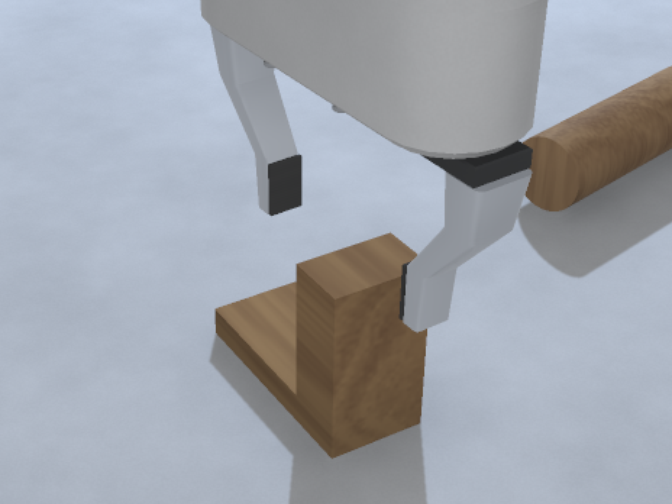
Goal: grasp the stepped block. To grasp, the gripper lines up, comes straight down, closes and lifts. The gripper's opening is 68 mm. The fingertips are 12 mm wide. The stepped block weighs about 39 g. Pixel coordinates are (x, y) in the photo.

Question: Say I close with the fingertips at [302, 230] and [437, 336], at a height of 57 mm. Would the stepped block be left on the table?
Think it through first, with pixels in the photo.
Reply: Way in: clear.
The fingers overlap it by 5 mm from their tips.
Width at the pads: 21 mm
Once gripped, the pads press on it head-on.
Weight: about 39 g
Center of mass: [339, 346], 12 mm horizontally from the middle of where it's gripped
The pads can hold that.
Answer: No.
